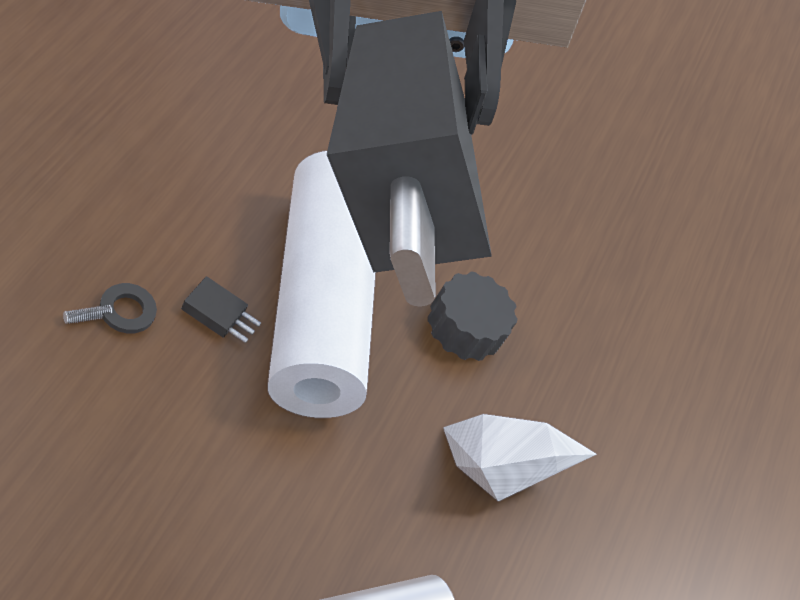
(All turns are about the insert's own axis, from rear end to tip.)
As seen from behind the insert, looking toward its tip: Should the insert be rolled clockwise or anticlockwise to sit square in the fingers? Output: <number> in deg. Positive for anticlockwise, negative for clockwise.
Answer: 24

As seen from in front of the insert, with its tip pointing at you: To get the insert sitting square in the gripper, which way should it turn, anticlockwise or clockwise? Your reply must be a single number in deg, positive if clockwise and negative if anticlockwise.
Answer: 24

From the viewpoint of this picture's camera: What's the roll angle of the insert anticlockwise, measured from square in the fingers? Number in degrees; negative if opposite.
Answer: 24

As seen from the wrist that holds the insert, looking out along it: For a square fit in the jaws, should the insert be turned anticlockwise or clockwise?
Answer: Anticlockwise
